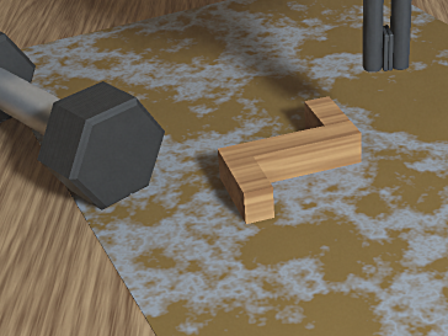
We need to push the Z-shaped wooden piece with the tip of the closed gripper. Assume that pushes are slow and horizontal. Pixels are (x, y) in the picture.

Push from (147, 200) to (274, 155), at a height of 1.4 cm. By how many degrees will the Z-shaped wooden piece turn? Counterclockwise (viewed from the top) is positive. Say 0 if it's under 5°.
0
